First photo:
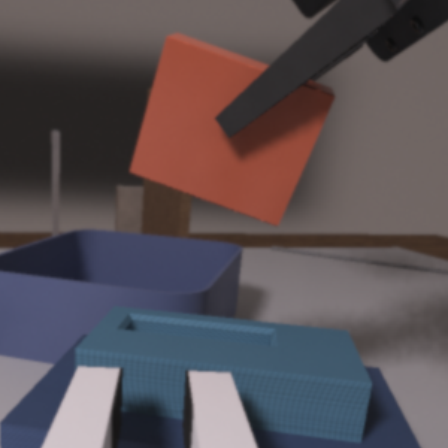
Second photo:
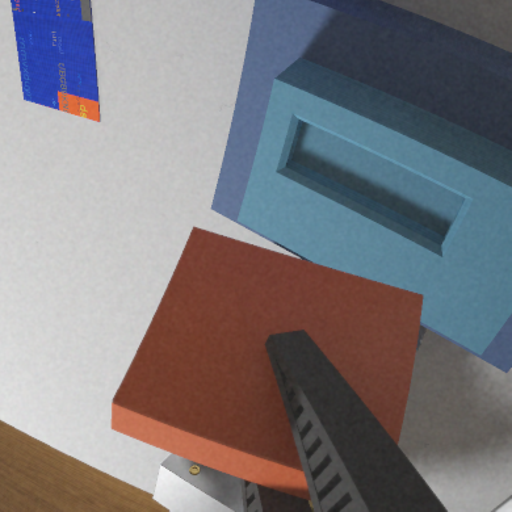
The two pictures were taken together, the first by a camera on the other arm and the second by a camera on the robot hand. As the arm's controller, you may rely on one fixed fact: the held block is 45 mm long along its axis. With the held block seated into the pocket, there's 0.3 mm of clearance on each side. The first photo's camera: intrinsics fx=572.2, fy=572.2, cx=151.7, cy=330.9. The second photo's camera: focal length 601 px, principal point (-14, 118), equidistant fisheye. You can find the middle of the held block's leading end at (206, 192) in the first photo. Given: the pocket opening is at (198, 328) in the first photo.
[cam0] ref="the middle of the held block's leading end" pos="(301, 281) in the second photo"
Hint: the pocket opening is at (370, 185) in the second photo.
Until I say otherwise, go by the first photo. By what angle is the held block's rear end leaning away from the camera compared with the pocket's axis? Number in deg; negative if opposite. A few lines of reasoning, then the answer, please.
If it were straight, the held block would be seen about 85° from end-on
It's seen about 72° from end-on
Its rear end leans 85 - 72 = 13° nearer to the camera, so its leading end points further from the camera
=> -13
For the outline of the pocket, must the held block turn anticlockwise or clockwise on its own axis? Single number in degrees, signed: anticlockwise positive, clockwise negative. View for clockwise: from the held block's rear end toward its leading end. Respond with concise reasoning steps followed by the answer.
Across its leading end, its midline runs from (135, 166) to (278, 219)
Matched to the pocket, that would run from (135, 166) to (278, 219)
So it's rolled about 0°
=> 0
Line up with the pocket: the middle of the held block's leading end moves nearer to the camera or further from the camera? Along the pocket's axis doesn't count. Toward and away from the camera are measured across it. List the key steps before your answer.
The first photo: leading end at (206, 192), pocket at (198, 328)
The second photo: leading end at (301, 281), pocket at (370, 185)
Let g be the gap along the axis, d the offset away from the first photo's camera, and s the offset to the right in the first photo
s ≈ -1.2 mm
In the first photo it looks 49.5 mm out along the axis: 0.95 g + 0.31 d = 49.5
In the second photo it looks 26.5 mm out along the axis: 0.53 g - 0.83 d - 0.19 s = 26.5
Solving: g = 51.7 mm, d = 1.3 mm
=> Nearer
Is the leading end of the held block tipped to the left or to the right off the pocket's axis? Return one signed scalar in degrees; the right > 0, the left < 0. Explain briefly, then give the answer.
Leading end at (206, 192)
30 mm back along its center line: (235, 109)
If it were straight, that would be at (213, 104)
The difference has a component of 22.4 px to the right
At about 2.95 px/mm, that's 22.4 / 2.95 = 7.6 mm
Its rear end leans asin(7.6 / 30) = 15° that way, so its leading end points to the left
=> -15
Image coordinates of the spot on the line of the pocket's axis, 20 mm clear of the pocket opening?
(202, 278)
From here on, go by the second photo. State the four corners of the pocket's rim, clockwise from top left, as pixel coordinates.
(296, 121), (464, 201), (440, 249), (282, 169)
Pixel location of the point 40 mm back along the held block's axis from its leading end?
(249, 442)
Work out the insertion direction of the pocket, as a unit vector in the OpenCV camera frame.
[0.75, -0.37, 0.56]
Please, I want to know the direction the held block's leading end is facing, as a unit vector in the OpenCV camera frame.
[0.51, -0.63, 0.58]
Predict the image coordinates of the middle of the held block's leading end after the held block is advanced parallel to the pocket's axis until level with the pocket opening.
(367, 179)
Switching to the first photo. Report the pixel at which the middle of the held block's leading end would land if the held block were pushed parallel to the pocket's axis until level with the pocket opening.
(195, 327)
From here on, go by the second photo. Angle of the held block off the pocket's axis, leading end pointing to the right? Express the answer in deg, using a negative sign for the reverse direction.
-17
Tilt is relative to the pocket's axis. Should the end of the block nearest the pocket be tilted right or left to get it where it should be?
right
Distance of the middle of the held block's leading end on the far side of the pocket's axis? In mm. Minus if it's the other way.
-1.0
